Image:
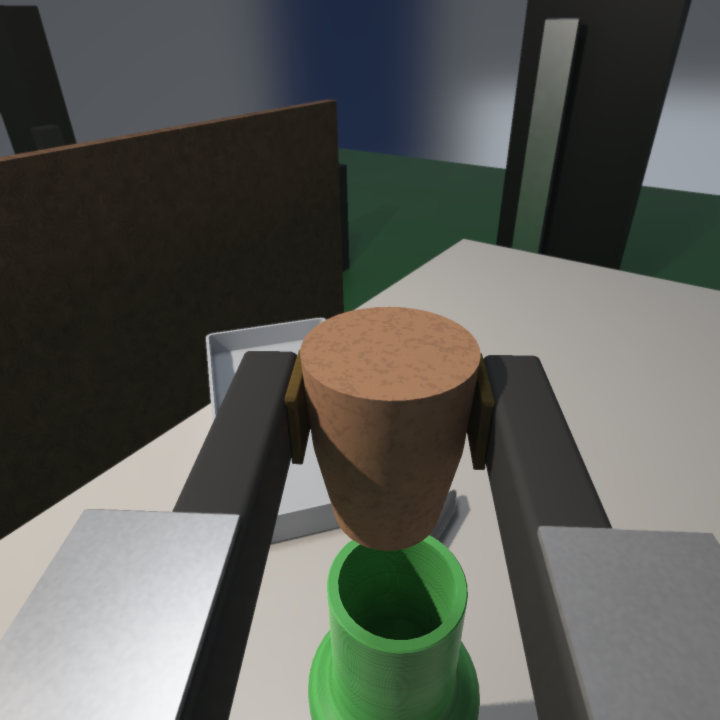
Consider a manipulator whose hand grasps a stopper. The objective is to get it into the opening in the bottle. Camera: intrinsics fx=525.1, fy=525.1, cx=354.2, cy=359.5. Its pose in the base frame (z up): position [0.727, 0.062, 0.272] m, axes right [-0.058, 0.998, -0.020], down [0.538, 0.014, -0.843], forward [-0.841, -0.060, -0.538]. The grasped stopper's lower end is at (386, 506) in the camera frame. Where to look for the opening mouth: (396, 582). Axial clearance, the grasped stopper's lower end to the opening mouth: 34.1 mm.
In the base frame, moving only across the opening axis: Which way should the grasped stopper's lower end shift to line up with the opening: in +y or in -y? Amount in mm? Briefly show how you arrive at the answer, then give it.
Move right ≈ 3.1 mm, along [0.03, 1.00, 0.00]
Move away from the camera ≈ 3.9 mm, along [-1.00, 0.03, 0.00]
y: 3.1 × 1.0 + 3.9 × 0.03 = 3.2 mm
Answer: 3.2 mm +y

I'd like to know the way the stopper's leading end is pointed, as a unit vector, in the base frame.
[0.00, 0.00, -1.00]

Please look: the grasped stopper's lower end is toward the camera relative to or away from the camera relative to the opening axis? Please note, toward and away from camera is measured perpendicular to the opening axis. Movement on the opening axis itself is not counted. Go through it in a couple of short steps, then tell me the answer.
Leading end at (386, 506), opening at (396, 582)
Gap along the axis ≈ 34.1 mm
Pushed straight in, it lands at (384, 594)
Its miss has a component of 12.8 px toward the camera
Scale that way ≈ 3.3 px/mm
Offset = 12.8 / 3.3 = 3.9 mm
Answer: Toward

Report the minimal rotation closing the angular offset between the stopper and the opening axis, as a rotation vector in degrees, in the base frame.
[0, 0, 0]

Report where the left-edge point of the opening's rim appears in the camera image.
(338, 578)

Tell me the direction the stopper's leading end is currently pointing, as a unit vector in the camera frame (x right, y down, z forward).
[0.02, 0.84, 0.54]

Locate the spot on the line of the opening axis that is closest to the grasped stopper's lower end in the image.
(400, 495)
